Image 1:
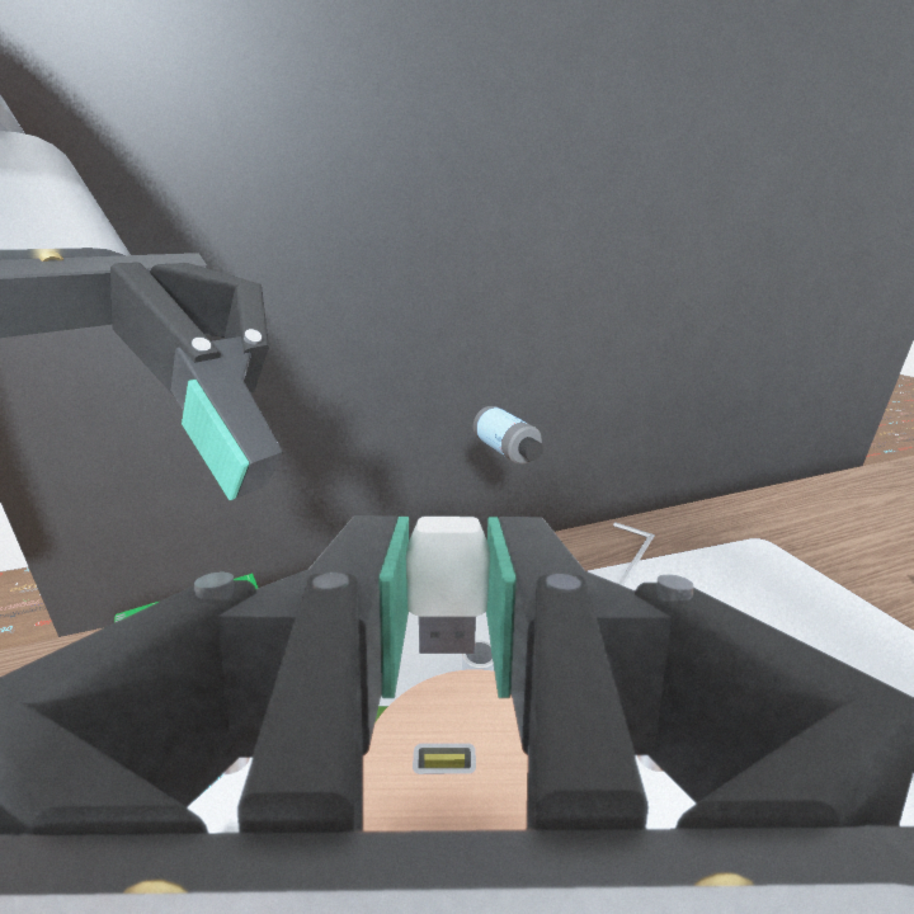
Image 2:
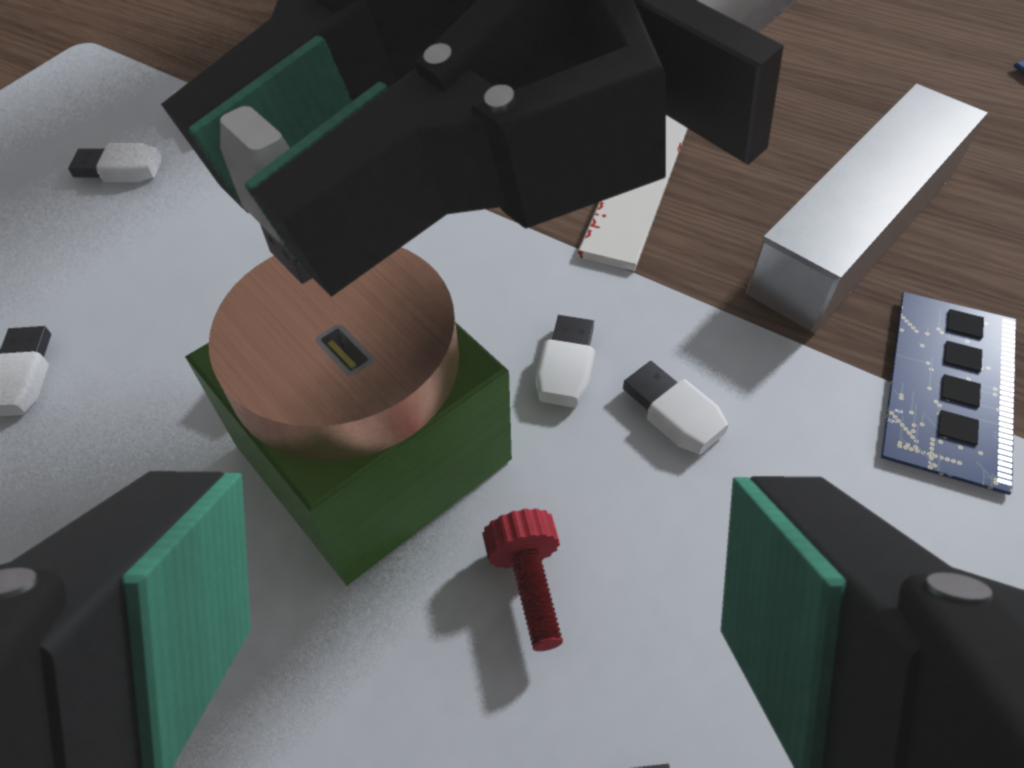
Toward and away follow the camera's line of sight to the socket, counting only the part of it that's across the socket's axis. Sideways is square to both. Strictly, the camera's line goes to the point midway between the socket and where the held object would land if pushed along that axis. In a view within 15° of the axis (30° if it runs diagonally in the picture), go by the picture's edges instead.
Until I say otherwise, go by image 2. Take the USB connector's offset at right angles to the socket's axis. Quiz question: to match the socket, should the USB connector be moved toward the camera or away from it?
Away from it
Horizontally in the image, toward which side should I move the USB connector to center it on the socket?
The right.
